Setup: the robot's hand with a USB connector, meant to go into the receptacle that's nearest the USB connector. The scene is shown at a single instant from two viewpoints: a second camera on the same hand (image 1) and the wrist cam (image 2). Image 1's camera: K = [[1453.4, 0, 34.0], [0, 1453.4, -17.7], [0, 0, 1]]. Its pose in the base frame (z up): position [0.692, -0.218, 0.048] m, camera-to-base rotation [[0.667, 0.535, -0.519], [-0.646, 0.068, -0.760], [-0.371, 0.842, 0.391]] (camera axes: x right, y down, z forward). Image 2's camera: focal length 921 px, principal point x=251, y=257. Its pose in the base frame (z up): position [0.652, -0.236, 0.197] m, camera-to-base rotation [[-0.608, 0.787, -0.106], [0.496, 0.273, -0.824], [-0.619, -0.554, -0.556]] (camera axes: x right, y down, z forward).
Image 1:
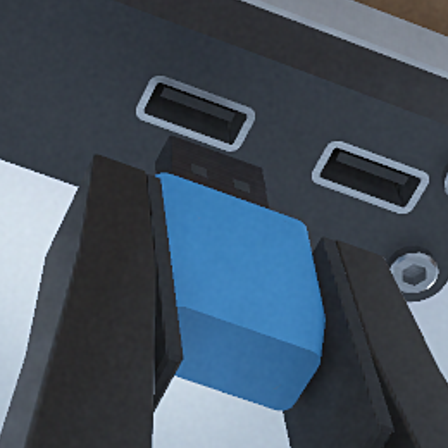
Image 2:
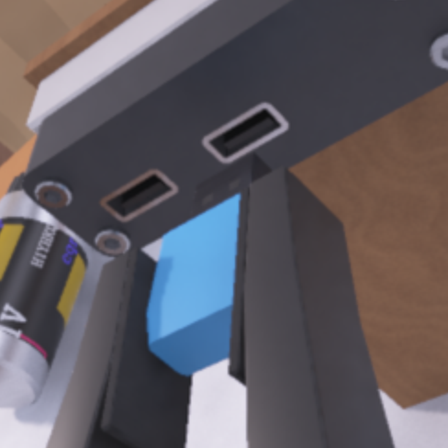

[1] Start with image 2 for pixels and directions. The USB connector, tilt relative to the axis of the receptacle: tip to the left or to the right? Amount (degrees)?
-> 2° right

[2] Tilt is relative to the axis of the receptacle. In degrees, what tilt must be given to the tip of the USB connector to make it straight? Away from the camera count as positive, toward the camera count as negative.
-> -2°

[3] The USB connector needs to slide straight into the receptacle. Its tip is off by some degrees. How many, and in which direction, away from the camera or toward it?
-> 2 degrees, away from the camera.

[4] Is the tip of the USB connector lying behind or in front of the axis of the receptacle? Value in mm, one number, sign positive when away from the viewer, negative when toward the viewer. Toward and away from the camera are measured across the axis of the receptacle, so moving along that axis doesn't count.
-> +0.3

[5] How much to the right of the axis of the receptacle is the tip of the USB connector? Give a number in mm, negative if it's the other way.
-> -1.2

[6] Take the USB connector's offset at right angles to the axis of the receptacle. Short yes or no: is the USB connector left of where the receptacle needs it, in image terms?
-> Yes
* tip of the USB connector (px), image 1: x=208, y=165
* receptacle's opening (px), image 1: x=195, y=113
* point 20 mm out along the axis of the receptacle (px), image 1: x=209, y=202
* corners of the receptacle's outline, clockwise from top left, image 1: x=157, y=81, x=248, y=114, x=232, y=145, x=142, y=112
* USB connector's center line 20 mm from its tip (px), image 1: x=221, y=272
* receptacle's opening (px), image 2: x=244, y=133
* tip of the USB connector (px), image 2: x=233, y=177
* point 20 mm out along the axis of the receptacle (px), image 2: x=237, y=219
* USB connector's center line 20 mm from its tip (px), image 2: x=220, y=268
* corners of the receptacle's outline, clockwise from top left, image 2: x=207, y=141, x=265, y=106, x=283, y=125, x=225, y=159
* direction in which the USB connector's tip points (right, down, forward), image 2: [0.08, -0.71, 0.70]
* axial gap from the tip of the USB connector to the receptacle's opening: 10.5 mm
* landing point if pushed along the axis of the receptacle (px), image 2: x=237, y=134
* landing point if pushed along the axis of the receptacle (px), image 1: x=201, y=120
